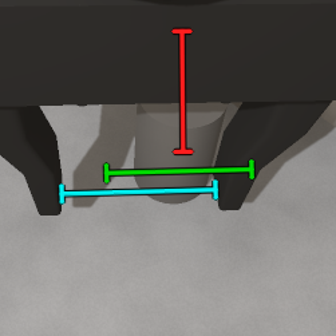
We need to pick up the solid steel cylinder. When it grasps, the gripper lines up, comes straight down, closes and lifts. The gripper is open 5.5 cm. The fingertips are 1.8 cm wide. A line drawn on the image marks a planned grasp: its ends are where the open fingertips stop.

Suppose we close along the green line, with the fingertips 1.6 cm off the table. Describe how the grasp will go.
It's held firmly, and lifts cleanly.
